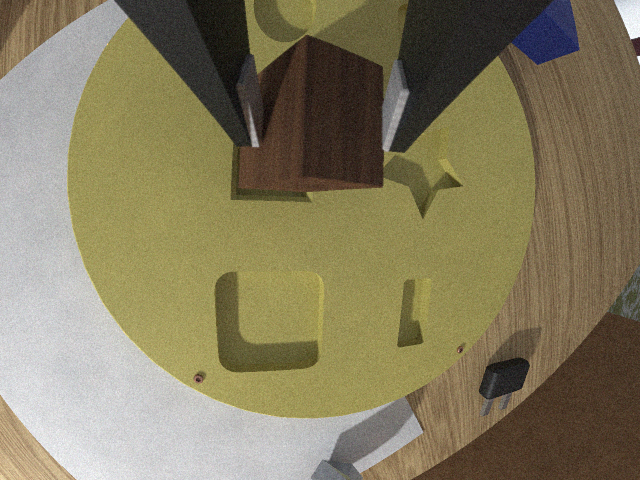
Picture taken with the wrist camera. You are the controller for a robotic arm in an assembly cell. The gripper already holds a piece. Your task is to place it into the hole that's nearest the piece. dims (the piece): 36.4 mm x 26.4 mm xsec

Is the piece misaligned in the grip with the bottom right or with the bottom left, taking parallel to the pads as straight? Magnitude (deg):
left, 35°
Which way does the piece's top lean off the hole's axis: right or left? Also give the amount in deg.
right, 20°
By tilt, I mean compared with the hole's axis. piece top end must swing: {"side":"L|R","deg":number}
{"side":"L","deg":20}
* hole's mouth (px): (274, 147)
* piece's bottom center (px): (275, 139)
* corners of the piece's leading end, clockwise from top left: (245, 85), (308, 99), (305, 192), (238, 188)
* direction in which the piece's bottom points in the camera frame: [-0.58, -0.10, 0.81]
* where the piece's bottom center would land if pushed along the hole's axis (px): (271, 146)
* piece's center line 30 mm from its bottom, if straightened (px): (290, 114)
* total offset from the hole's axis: 1.1 mm
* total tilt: 20°
